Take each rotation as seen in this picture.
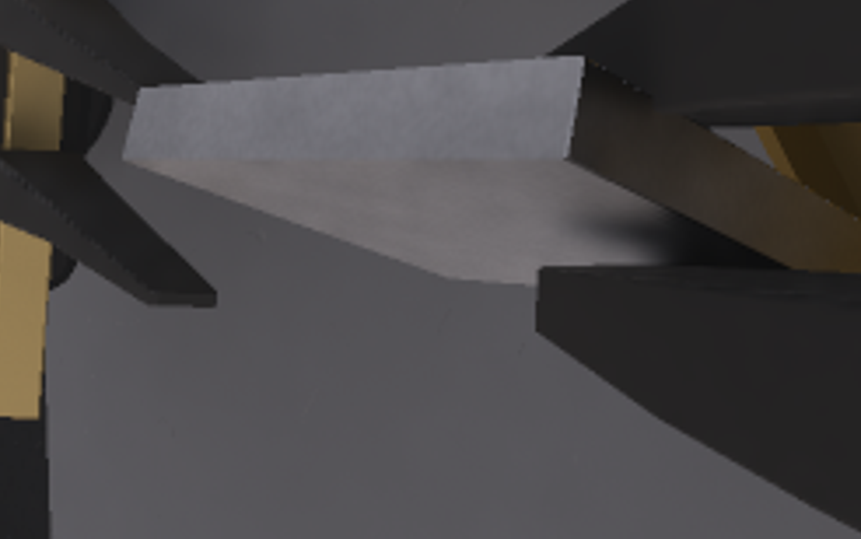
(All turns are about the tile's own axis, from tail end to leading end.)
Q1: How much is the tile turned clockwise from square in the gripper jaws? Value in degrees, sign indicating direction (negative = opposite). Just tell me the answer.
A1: 15
